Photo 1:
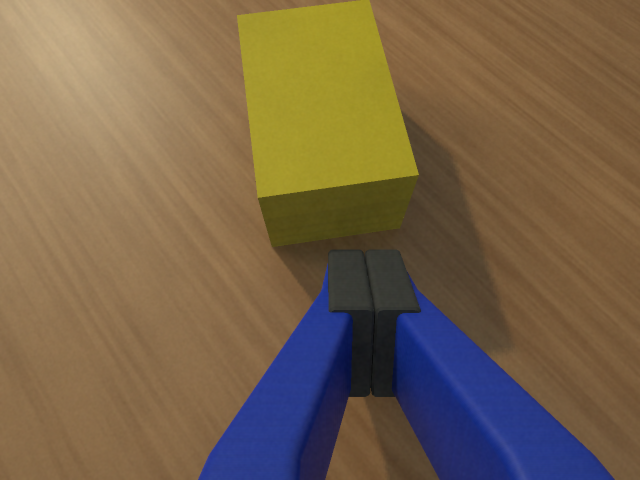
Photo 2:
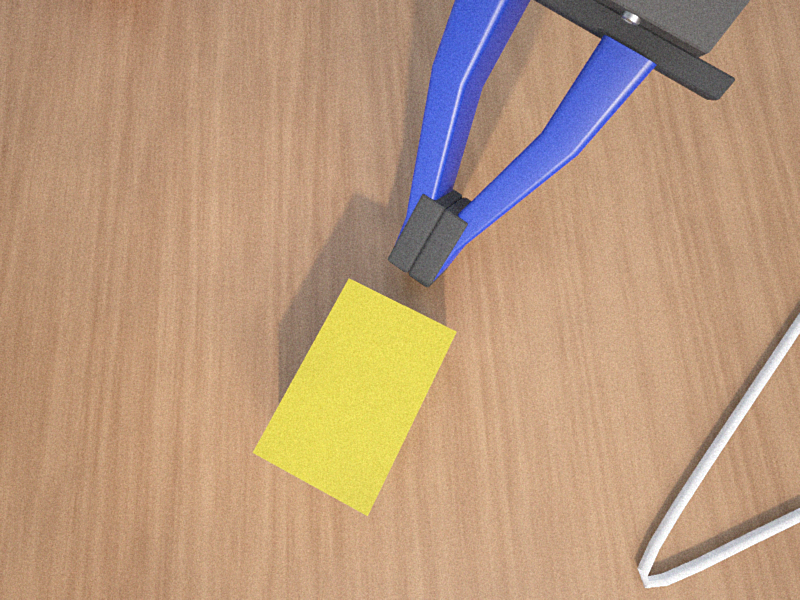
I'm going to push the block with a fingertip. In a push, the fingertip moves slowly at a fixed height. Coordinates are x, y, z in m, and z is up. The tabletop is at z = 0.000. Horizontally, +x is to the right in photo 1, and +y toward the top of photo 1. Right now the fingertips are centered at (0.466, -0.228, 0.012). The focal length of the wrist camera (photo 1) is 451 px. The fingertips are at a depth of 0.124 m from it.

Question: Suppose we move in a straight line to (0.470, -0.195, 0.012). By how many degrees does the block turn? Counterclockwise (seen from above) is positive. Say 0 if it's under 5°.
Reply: 8
